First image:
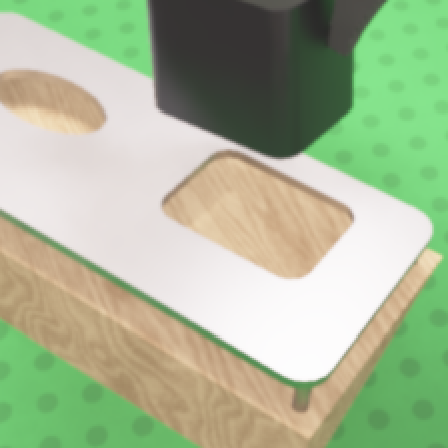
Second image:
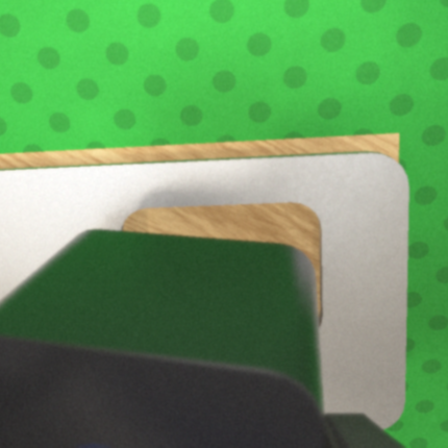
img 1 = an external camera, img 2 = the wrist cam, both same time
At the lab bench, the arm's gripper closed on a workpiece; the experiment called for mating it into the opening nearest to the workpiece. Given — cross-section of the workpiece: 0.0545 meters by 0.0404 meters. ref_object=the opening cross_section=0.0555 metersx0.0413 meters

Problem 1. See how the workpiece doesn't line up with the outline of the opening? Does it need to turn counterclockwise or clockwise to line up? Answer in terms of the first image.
counterclockwise
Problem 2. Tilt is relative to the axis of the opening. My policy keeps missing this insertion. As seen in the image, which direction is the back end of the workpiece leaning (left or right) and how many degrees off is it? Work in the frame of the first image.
Left, 7 degrees
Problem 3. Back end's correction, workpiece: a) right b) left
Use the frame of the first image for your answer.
a
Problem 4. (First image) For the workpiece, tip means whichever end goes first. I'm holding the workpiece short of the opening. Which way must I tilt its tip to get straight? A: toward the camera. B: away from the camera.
B
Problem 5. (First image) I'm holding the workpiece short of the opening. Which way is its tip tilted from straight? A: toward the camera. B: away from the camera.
A
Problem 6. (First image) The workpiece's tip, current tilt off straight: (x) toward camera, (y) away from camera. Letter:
x
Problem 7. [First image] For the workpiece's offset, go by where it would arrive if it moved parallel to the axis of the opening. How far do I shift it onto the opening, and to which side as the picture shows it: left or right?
5.3 mm to the right
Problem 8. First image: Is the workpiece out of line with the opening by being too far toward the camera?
No
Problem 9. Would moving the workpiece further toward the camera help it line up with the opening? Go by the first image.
Yes
